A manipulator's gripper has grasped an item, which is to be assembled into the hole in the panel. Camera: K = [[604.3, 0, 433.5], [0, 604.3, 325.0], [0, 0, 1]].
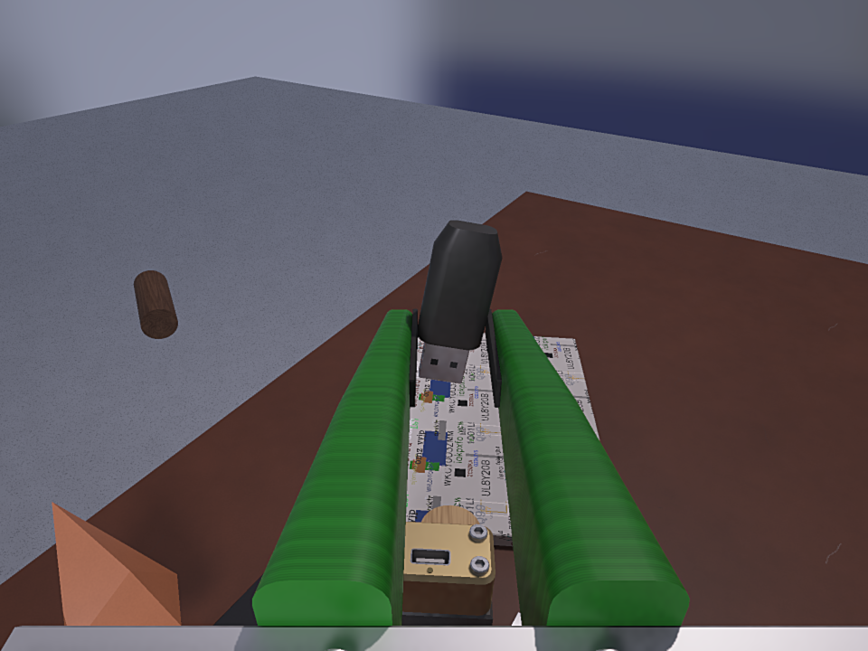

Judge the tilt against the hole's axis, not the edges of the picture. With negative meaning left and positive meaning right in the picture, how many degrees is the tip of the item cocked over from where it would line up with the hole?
-8.3°

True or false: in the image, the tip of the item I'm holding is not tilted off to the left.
False

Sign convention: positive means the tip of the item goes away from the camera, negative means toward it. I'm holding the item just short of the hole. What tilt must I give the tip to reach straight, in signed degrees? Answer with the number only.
5.6

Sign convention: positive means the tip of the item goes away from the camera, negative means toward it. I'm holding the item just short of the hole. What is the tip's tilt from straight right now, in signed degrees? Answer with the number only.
-5.6

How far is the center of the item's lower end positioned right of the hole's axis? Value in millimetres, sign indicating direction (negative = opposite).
0.1

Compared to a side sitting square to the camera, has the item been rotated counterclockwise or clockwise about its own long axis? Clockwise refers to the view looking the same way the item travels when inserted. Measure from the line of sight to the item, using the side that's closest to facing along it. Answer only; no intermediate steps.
Counterclockwise

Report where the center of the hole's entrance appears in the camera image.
[430, 556]

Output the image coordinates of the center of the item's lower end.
[439, 376]

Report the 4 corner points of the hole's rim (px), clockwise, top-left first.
[412, 549], [449, 551], [449, 564], [411, 562]

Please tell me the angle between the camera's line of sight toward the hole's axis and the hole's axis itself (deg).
37.0°

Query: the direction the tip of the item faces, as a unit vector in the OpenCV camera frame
[-0.18, 0.88, 0.44]

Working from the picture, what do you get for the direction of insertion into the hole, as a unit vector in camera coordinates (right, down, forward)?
[-0.03, 0.85, 0.53]

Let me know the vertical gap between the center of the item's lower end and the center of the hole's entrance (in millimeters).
77.3 mm

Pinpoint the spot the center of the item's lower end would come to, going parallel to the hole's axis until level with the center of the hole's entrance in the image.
[430, 557]

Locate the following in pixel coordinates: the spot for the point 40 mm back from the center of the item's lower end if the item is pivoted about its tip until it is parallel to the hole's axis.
[446, 243]
